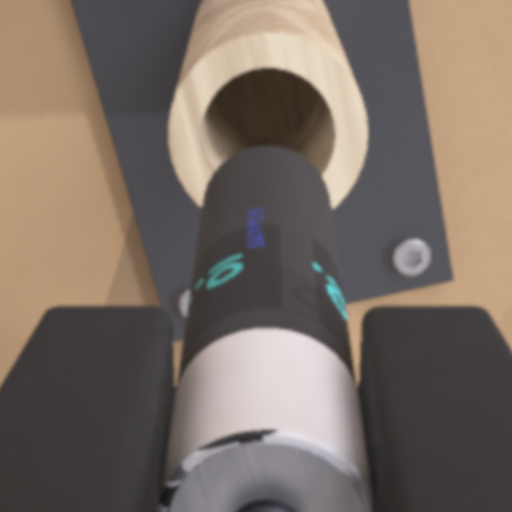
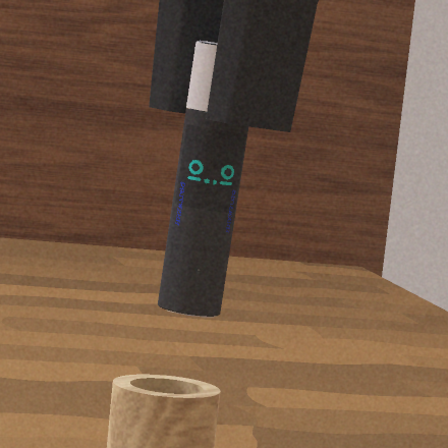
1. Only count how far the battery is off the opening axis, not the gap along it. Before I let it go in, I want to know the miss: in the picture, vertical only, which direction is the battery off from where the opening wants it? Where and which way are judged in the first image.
Down
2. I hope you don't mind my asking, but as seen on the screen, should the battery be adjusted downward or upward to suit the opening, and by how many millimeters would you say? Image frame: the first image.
Upward, 2.6 mm
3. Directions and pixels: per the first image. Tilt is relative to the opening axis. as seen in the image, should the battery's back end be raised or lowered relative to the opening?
it should be raised.
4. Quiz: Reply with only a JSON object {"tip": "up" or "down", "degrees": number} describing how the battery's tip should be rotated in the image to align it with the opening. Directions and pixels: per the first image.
{"tip": "down", "degrees": 3}
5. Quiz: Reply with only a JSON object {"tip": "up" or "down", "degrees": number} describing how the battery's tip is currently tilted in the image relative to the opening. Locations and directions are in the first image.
{"tip": "up", "degrees": 3}
